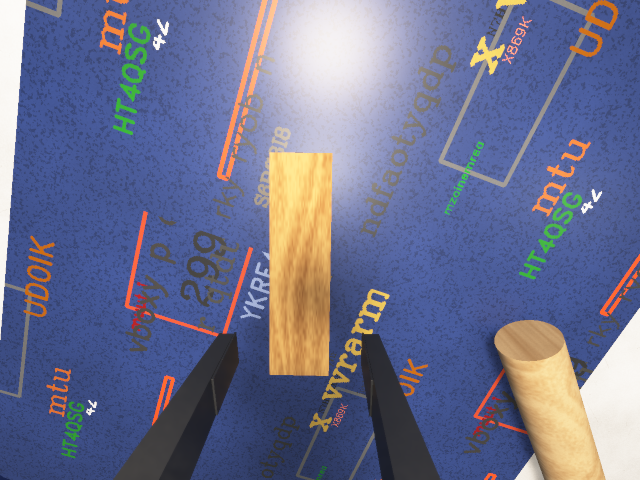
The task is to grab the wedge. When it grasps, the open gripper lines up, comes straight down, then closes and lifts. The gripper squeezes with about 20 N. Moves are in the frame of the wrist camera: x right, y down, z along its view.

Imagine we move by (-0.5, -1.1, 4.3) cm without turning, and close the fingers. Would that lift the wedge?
No.

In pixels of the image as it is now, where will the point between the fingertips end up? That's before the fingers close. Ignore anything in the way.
(295, 298)

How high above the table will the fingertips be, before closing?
2.4 cm

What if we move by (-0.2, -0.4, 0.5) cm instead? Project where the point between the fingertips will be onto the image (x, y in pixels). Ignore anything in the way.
(295, 332)

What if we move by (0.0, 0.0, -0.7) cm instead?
(297, 354)
